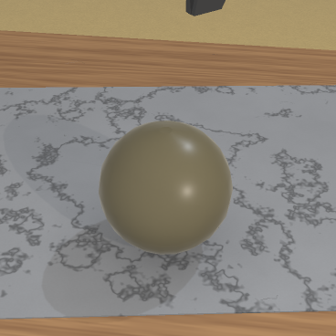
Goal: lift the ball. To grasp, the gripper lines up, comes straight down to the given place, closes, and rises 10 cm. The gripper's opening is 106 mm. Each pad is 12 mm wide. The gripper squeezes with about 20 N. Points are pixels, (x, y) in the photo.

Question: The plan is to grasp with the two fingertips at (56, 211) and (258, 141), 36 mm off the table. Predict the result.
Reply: It's held firmly, and lifts cleanly.
